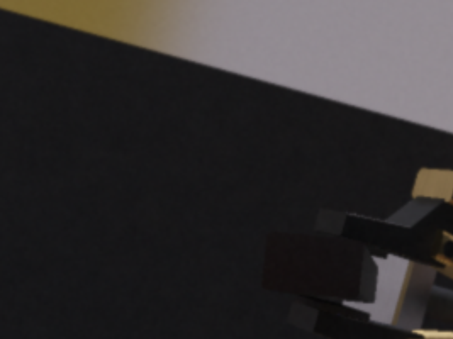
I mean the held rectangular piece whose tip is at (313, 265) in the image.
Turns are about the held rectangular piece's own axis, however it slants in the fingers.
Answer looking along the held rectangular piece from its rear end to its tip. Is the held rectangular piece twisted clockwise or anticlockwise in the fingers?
Clockwise
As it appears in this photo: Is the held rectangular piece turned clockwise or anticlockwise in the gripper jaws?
Anticlockwise
